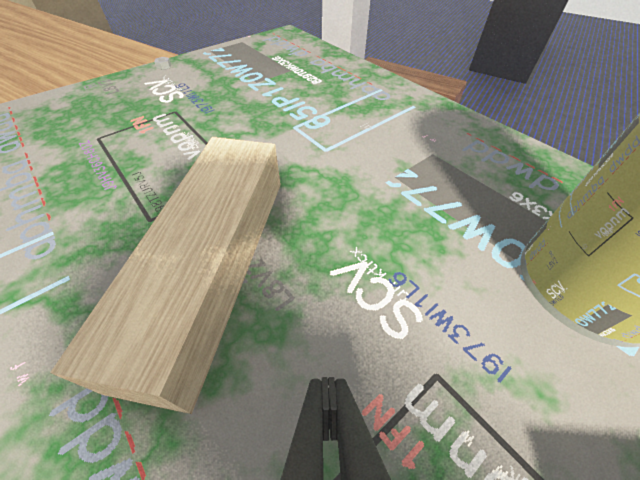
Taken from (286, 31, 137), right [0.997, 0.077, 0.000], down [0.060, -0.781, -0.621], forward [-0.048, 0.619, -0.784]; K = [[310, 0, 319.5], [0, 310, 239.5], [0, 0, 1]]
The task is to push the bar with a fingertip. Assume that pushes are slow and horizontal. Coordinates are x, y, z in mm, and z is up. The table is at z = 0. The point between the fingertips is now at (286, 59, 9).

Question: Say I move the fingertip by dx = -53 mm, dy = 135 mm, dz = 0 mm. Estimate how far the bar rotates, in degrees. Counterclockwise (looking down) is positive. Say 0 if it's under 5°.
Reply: 14

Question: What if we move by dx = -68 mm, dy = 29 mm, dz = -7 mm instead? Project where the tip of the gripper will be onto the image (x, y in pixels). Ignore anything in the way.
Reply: (185, 314)

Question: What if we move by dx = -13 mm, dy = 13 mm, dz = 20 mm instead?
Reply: (295, 334)
